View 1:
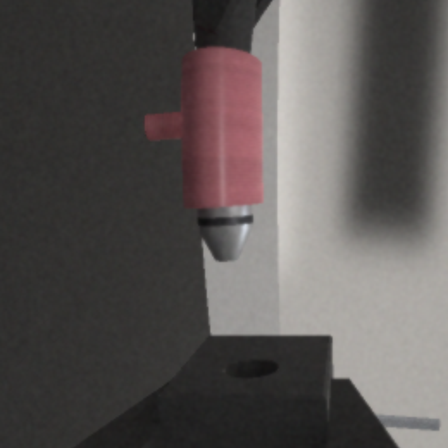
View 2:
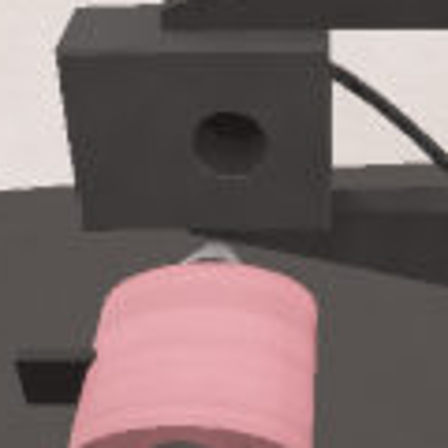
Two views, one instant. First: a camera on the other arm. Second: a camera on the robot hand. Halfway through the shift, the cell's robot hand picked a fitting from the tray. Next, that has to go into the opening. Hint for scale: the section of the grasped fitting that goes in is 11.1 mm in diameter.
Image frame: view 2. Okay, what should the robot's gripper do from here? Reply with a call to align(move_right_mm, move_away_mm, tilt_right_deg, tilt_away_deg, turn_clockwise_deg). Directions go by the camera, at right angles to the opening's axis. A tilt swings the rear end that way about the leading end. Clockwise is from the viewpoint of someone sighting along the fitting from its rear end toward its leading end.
align(-0.8, -3.8, 0, 0, 0)
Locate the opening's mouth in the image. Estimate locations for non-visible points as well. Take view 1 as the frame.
(251, 367)
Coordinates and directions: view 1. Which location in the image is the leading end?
(226, 259)
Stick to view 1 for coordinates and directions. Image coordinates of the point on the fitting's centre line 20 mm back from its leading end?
(223, 160)
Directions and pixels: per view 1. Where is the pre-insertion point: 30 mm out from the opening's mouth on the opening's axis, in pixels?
(244, 225)
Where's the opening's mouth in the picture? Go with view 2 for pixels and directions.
(229, 146)
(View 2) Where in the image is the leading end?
(217, 257)
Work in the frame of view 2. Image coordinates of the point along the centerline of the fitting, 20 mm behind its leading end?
(202, 355)
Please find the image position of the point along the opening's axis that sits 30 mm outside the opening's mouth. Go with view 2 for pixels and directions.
(210, 266)
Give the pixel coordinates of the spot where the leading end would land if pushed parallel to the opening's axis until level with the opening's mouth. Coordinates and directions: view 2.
(231, 167)
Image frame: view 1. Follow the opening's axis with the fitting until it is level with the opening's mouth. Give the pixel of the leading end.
(233, 367)
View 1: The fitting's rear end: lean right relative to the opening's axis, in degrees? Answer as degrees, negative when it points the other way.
0
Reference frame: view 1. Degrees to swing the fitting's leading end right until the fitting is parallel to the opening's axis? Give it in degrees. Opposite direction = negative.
0
